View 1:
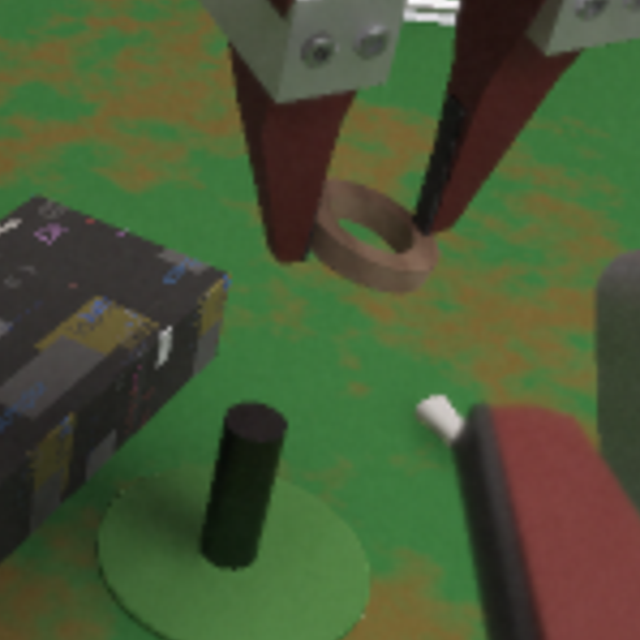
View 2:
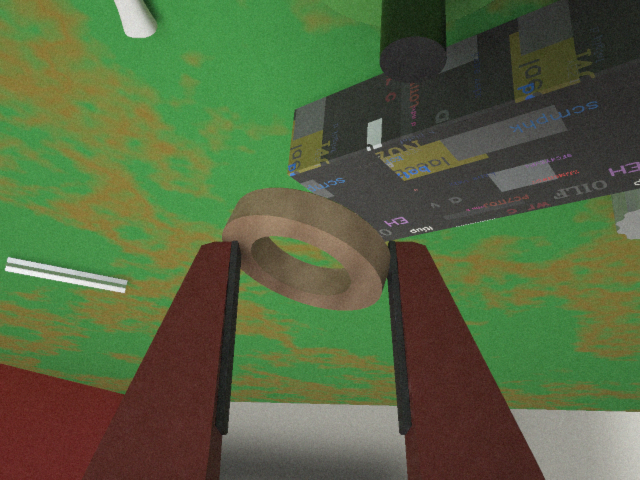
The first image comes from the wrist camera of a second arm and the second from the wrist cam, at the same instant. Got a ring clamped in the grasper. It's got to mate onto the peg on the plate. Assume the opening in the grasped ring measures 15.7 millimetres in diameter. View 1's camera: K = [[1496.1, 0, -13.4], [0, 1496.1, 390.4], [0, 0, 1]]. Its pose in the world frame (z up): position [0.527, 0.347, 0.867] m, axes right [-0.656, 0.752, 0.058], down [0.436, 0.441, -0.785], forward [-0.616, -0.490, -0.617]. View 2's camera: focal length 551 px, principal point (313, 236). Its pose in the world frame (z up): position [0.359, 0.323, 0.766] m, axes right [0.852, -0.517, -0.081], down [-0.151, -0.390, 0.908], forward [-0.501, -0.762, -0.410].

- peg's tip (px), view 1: (256, 421)
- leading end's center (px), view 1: (358, 246)
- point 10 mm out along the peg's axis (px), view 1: (265, 377)
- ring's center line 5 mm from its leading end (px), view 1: (372, 223)
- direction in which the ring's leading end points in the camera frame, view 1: [-0.33, 0.72, 0.61]
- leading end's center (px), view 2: (311, 239)
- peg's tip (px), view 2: (412, 61)
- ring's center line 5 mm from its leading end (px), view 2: (300, 267)
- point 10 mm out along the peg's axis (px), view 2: (412, 108)
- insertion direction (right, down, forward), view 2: [0.08, -0.91, 0.41]
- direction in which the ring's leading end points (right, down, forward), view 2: [0.33, -0.80, 0.49]
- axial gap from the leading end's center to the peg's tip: 3.33 cm
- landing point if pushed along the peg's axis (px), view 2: (327, 68)
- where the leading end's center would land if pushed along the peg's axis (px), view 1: (320, 399)

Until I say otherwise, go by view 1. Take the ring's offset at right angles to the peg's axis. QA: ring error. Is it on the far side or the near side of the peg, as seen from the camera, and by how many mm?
Far side, 10.8 mm

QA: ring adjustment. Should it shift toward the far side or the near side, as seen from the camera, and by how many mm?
Near side, 10.8 mm

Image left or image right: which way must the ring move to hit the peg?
Image left

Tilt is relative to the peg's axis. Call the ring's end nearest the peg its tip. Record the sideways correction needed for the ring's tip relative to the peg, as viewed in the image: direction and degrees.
Right, 16.1°

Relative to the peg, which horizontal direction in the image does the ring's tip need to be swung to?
Right

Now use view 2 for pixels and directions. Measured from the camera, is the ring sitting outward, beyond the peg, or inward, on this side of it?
Outward

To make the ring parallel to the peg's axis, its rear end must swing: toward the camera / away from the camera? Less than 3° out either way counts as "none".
away

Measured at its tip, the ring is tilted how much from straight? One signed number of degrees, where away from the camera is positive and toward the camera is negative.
+7.8°
